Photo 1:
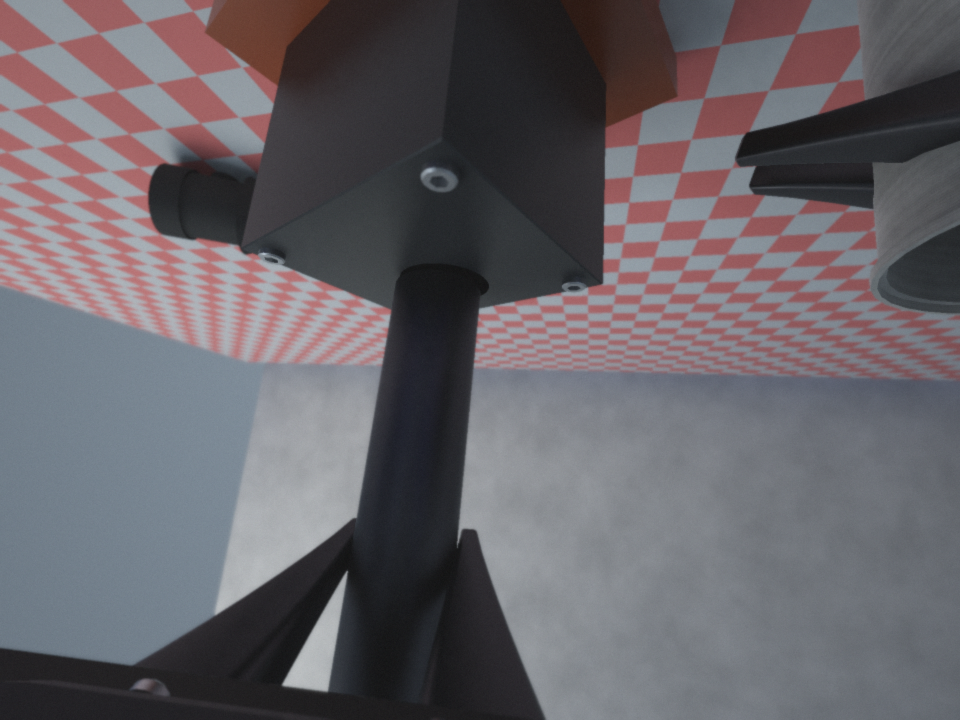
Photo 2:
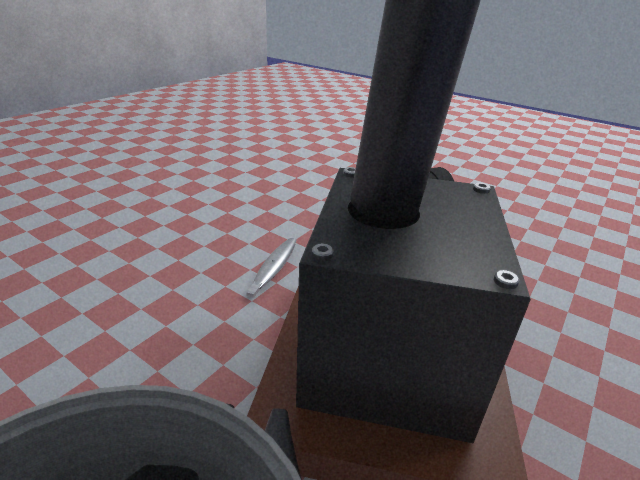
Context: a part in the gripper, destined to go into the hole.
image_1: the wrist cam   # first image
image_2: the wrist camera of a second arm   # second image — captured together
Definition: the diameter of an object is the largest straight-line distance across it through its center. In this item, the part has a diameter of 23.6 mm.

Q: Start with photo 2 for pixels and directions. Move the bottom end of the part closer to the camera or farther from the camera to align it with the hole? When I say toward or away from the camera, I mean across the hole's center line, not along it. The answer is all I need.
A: closer

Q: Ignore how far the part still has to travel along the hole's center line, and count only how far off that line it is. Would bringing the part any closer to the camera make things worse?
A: No

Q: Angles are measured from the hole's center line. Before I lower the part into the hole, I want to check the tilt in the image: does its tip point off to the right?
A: No

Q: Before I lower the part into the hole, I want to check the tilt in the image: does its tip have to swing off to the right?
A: Yes

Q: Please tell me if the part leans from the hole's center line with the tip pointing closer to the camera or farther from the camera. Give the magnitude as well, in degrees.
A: farther, 3°

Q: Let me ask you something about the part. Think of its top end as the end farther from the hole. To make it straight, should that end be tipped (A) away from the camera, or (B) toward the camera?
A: A

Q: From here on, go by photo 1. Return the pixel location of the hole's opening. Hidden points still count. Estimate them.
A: [444, 283]

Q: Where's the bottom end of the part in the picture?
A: [438, 291]

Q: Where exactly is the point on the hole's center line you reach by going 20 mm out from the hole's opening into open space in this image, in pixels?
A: [437, 353]

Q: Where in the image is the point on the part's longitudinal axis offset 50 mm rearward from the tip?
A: [414, 477]

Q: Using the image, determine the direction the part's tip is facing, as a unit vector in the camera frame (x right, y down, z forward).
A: [0.08, -0.94, 0.32]

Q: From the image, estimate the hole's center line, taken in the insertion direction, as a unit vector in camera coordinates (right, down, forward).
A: [0.08, -0.97, 0.23]

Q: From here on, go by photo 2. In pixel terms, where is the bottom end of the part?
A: [384, 202]

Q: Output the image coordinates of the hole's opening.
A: [383, 210]

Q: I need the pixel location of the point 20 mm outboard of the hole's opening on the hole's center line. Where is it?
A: [391, 154]

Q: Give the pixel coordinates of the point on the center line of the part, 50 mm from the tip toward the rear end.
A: [421, 47]

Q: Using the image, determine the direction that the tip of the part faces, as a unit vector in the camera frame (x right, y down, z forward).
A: [-0.11, 0.80, 0.59]

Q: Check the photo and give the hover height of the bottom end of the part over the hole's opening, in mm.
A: 2 mm

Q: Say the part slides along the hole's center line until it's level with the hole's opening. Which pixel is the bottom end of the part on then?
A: [383, 207]

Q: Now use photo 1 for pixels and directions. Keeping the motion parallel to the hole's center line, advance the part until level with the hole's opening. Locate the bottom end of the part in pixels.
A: [439, 285]

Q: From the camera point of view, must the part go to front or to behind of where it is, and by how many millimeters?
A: To front, 2 mm
